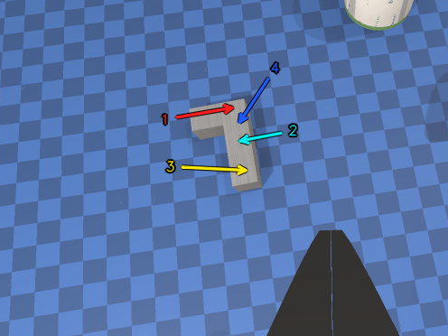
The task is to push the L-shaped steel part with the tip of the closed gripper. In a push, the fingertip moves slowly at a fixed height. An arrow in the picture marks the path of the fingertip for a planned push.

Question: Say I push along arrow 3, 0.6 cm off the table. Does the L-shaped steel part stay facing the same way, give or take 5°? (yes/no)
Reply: no
